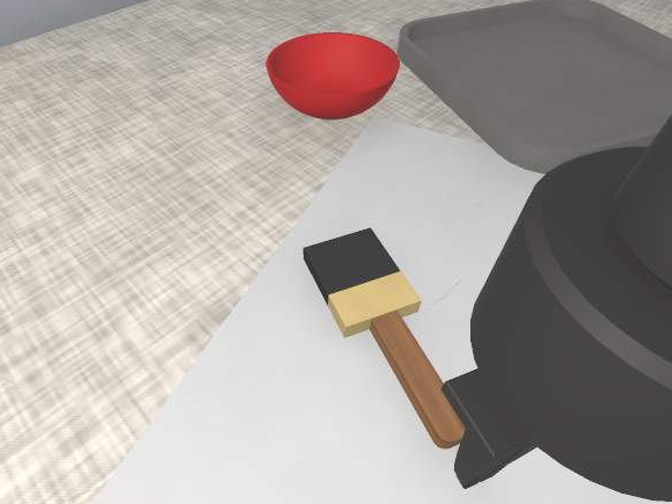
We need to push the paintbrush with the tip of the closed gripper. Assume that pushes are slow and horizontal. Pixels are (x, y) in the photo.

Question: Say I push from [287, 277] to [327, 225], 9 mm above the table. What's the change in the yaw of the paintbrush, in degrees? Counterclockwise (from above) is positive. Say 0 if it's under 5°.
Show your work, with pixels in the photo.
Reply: In the photo, it goes mostly up.
The center of mass is at [376, 308].
The push's line passes left of the center of mass.
Pushing up, left of the center of mass, turns it clockwise.
Answer: -16
